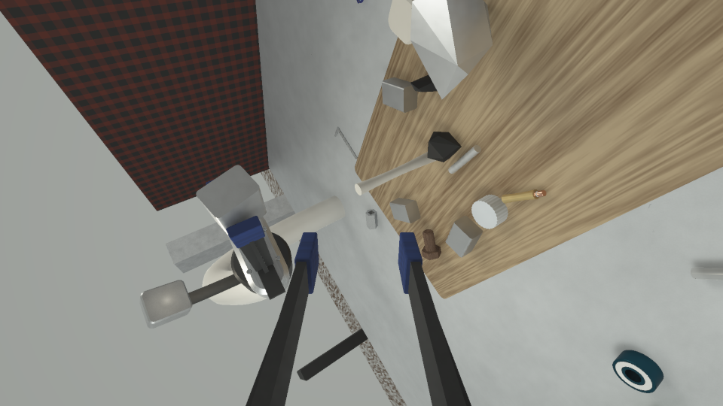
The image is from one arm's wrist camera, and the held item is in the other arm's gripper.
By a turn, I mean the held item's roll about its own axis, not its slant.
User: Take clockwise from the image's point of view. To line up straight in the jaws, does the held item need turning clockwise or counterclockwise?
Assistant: Clockwise
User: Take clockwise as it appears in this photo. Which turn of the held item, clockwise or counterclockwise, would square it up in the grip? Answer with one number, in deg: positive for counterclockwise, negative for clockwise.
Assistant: -16
